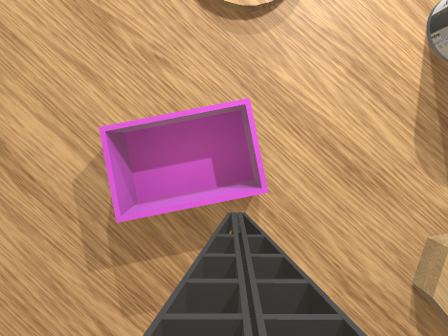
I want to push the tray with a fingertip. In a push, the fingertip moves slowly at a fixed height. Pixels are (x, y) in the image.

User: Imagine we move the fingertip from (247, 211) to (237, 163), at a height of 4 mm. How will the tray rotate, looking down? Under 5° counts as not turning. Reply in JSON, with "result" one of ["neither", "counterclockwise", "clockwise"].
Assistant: {"result": "counterclockwise"}
